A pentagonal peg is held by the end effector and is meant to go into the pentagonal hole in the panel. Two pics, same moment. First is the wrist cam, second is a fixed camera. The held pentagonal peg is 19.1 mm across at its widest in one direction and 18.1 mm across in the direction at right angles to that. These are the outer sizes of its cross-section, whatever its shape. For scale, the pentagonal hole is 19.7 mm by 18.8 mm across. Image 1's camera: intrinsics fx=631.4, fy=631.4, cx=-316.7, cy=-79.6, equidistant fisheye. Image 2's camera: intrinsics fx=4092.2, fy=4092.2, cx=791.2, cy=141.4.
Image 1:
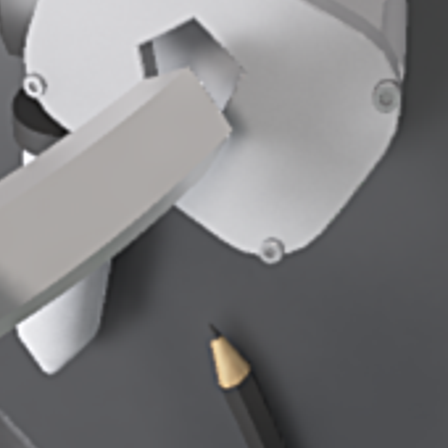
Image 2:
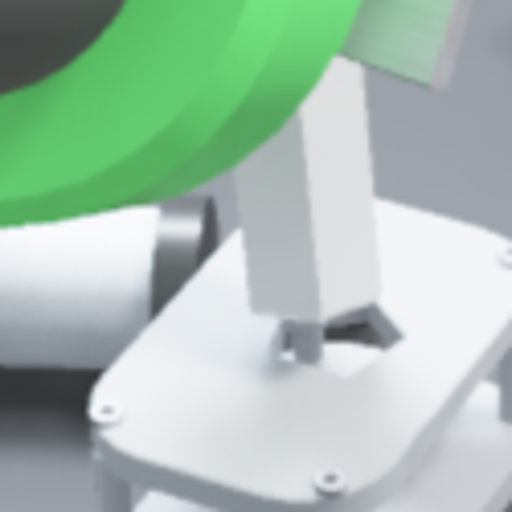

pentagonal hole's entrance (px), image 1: [187, 76]
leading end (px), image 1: [187, 116]
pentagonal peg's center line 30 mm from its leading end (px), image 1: [48, 227]
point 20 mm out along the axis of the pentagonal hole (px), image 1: [139, 143]
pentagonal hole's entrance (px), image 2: [335, 331]
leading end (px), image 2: [314, 303]
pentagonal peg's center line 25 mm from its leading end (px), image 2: [297, 137]
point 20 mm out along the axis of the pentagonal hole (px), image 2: [331, 219]
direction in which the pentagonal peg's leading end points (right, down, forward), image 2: [0.06, 0.95, 0.31]
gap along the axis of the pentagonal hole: 7.2 mm
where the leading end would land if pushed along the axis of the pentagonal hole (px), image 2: [316, 343]
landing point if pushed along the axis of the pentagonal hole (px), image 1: [202, 92]

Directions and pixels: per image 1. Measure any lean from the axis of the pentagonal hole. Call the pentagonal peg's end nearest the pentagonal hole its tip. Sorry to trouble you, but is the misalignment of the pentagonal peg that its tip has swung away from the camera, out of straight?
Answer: No

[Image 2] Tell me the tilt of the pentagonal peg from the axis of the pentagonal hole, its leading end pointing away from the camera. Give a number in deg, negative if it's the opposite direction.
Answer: -17

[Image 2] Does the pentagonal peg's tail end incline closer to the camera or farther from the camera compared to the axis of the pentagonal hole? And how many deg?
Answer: farther, 17°
